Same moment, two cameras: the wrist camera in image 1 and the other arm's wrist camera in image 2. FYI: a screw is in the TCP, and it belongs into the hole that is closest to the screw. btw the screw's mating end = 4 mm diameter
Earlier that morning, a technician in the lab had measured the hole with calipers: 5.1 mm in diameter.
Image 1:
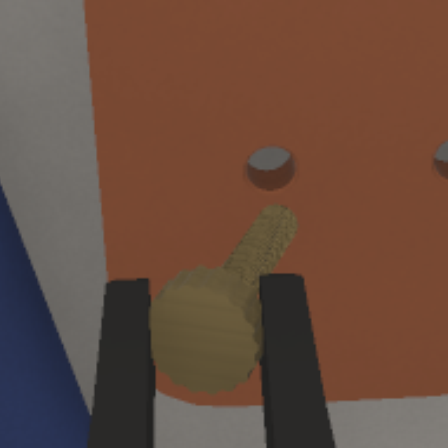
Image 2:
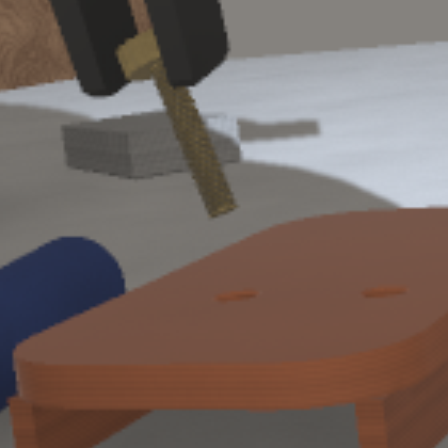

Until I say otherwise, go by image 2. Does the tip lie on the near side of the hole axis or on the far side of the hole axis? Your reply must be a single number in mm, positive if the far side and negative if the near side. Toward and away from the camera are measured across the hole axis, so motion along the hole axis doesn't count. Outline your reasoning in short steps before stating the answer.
Image 2: tip at (223, 212), hole at (236, 295)
Image 1: tip at (278, 222), hole at (271, 170)
Let g be the gap along the axis, d the offset away from image 2's camera, and s the offset to the right in image 2
s ≈ -0.2 mm
In image 2 it looks 10.1 mm out along the axis: 0.98 g + 0.2 d = 10.1
In image 1 it looks 4.9 mm out along the axis: 0.48 g - 0.82 d - 0.3 s = 4.9
Solving: g = 10.3 mm, d = 0.1 mm
Final answer: 0.1
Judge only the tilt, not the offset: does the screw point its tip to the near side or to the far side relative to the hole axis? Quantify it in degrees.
near side, 16 deg
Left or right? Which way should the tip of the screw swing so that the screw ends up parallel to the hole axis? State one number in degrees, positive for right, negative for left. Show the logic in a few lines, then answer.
Tip at (223, 212)
20 mm back along its center line: (162, 63)
If it were straight, that would be at (202, 47)
The difference has a component of 42.3 px left
At about 8.28 px/mm, that's 42.3 / 8.28 = 5.1 mm
Its tail end leans asin(5.1 / 20) = 15° that way, so its tip points right
Final answer: -15
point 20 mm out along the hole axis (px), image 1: (291, 279)
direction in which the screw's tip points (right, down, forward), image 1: [0.33, -0.32, 0.89]
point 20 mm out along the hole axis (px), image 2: (215, 132)
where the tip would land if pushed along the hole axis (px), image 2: (234, 295)
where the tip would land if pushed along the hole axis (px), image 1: (269, 170)
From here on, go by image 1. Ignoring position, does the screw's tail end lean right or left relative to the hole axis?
left
